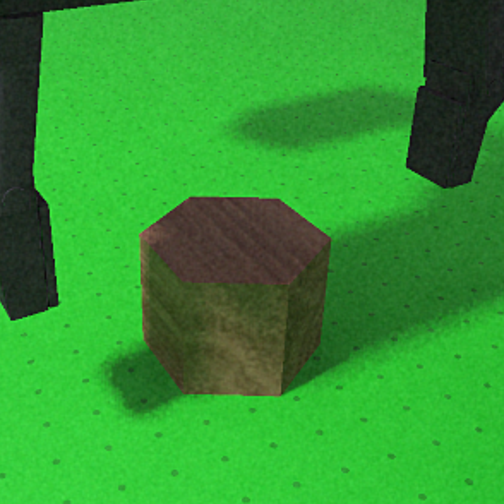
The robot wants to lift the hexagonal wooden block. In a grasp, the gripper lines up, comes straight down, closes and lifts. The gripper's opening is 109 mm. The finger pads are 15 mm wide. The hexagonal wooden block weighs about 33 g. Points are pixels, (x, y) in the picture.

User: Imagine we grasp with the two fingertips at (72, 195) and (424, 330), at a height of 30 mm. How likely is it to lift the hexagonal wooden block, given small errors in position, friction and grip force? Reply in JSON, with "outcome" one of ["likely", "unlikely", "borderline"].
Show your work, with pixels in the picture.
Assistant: Way in: clear.
The fingers overlap it by 5 mm from their tips.
Width at the pads: 43 mm
Once gripped, the pads press on it head-on.
Weight: about 33 g
Center of mass: (233, 291), 2 mm horizontally from the middle of where it's gripped
The pads can hold that.
Answer: {"outcome": "likely"}
